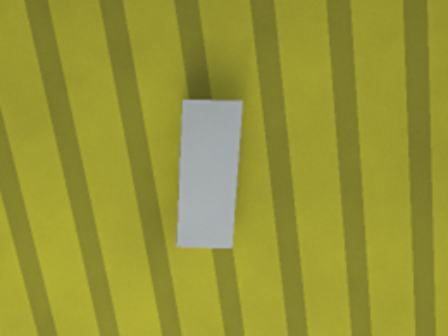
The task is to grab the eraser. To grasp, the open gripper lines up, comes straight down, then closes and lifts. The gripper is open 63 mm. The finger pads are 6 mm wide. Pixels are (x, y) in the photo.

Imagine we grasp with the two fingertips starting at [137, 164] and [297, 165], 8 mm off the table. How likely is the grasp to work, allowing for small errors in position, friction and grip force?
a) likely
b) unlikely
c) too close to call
a
